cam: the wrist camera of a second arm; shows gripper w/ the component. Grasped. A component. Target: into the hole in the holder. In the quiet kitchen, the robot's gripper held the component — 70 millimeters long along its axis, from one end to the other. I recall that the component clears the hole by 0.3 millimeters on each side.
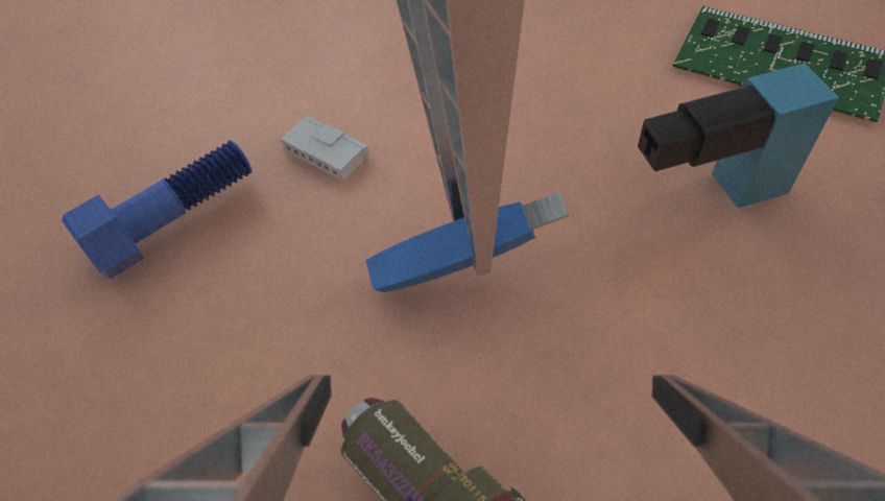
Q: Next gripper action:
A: Tilt the component's rear end 5 deg toward the top of the picture and 21 deg nearer to the camera, pivoting on its tip. Twist it 20 deg anticlockwise, as seen from its rear end. Shift the component 11.7 mm toward the top of the picture. Then guide it straight in.
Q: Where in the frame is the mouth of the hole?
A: (649, 145)
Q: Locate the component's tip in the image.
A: (565, 206)
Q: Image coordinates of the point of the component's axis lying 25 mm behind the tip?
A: (494, 232)
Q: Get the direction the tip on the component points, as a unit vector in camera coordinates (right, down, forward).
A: [0.91, -0.34, -0.22]
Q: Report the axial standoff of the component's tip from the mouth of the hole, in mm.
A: 33.3
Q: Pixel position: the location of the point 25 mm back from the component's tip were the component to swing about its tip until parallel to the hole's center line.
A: (493, 226)
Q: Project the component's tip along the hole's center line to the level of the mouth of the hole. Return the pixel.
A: (657, 179)
